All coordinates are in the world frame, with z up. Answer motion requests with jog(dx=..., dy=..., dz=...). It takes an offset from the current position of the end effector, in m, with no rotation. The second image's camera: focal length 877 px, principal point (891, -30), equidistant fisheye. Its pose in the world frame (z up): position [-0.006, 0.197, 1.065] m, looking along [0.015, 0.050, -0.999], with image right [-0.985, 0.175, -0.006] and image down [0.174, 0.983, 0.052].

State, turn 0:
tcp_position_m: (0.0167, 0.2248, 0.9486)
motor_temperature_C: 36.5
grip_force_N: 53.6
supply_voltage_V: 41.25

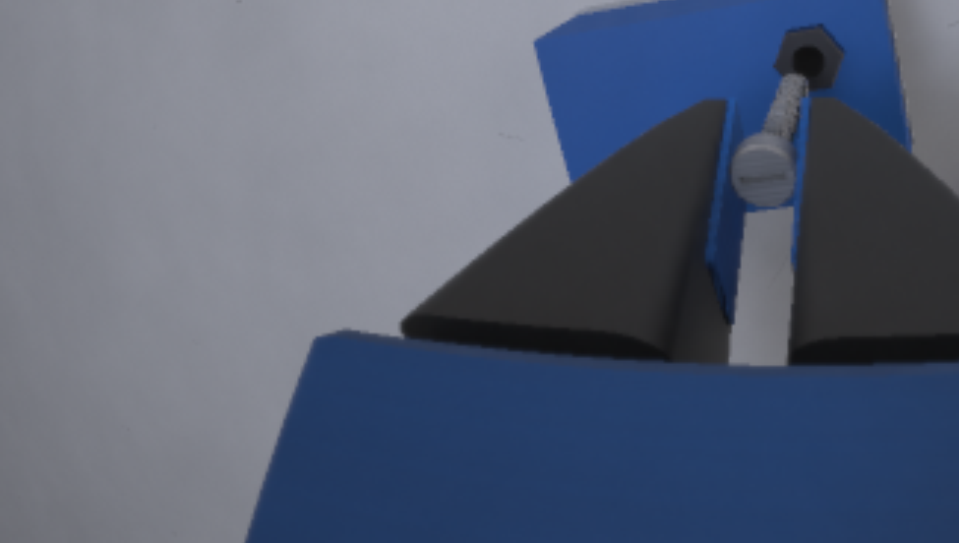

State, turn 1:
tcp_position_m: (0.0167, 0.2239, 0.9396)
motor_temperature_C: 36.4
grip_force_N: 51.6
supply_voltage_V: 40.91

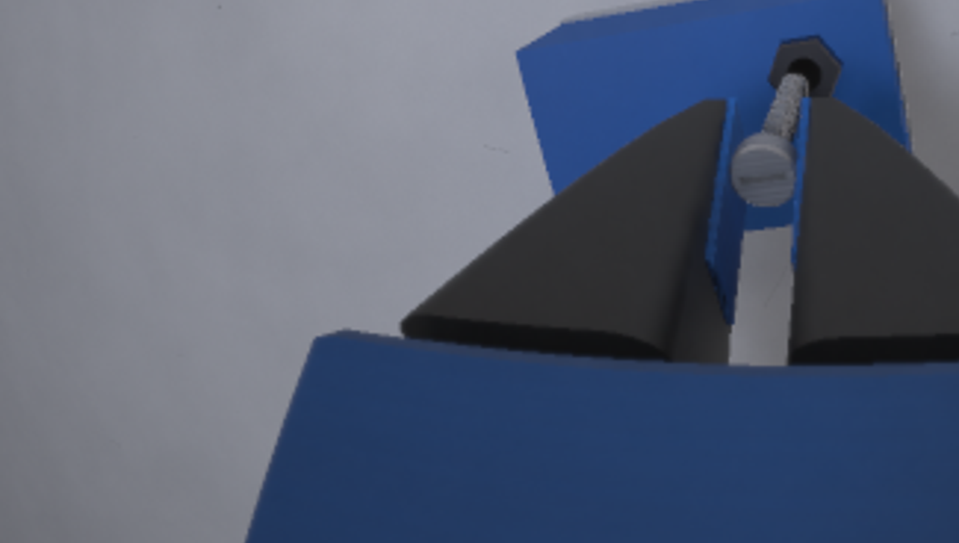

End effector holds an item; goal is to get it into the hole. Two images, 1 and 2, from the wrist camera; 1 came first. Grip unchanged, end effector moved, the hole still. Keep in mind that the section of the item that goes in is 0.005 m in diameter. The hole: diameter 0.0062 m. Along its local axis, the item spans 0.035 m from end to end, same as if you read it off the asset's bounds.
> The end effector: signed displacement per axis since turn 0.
(0.0000, -0.0009, -0.0090)
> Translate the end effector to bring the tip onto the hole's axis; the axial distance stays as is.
jog(dx=-0.0017, dy=-0.0013, dz=0.0001)
